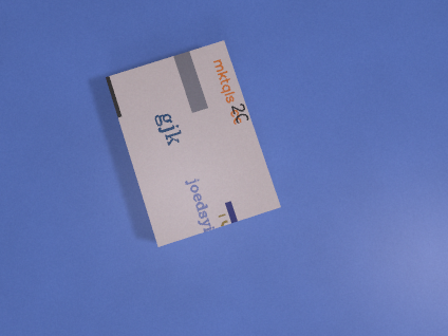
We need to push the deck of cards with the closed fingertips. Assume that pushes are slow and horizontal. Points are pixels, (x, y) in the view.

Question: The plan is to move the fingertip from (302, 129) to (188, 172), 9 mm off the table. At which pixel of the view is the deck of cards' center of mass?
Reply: (191, 143)

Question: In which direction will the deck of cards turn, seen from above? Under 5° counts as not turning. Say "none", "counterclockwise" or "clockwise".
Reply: clockwise
